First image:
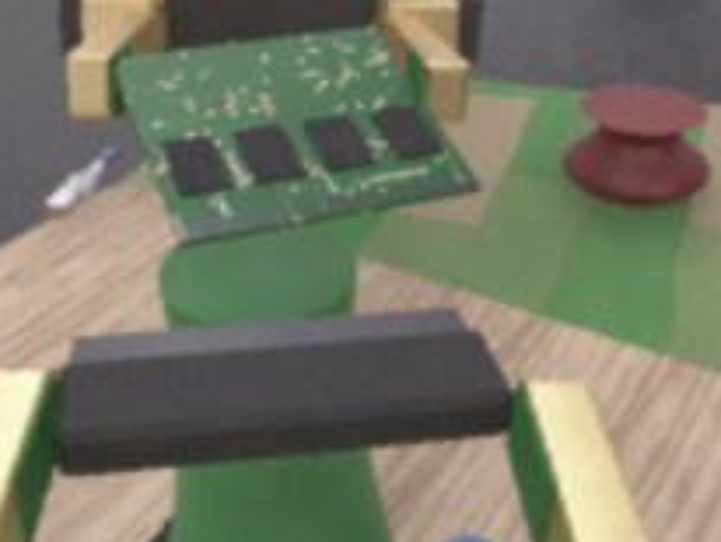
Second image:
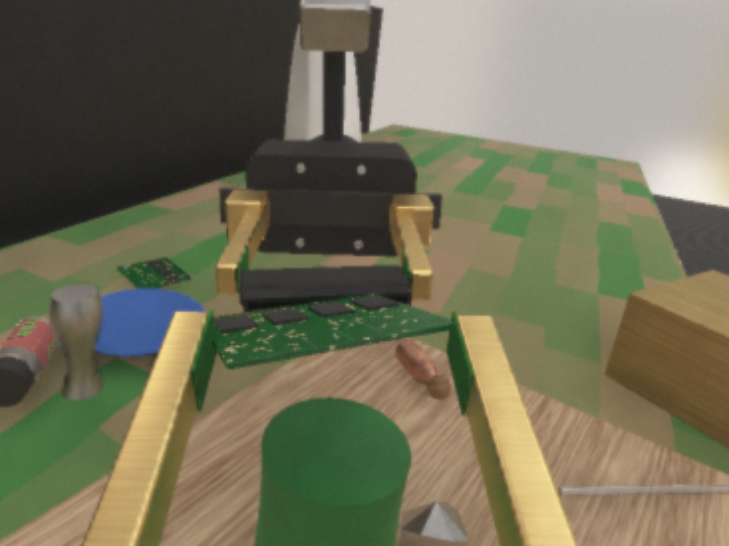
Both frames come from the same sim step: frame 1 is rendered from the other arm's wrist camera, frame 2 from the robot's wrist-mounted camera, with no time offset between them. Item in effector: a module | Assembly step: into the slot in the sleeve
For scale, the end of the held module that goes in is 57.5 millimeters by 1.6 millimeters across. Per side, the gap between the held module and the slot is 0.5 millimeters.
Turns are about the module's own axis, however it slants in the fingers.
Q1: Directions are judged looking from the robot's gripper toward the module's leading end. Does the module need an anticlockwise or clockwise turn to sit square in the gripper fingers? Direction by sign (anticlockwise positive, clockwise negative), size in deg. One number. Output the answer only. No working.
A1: -5.3
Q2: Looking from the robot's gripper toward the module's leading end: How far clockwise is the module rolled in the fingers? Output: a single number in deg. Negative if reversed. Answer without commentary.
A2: -5.3
